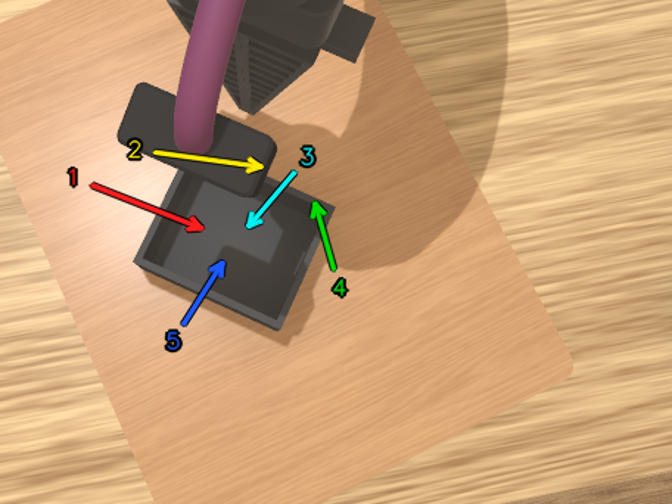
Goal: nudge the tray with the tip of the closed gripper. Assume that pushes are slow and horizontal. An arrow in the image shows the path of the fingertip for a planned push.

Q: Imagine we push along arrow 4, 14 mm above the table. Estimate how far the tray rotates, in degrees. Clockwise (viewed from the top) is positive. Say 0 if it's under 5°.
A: -21
